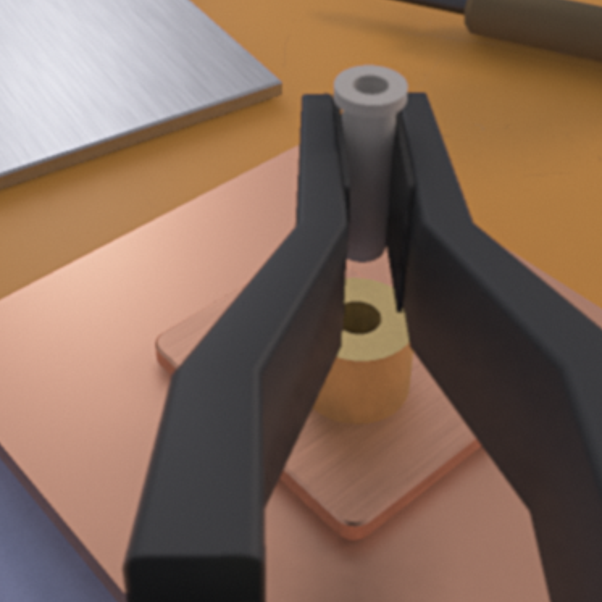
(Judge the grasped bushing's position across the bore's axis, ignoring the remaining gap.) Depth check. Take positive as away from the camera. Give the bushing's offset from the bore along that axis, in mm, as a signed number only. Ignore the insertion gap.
-6.0

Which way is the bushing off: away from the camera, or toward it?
toward

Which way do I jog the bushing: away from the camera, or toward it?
away
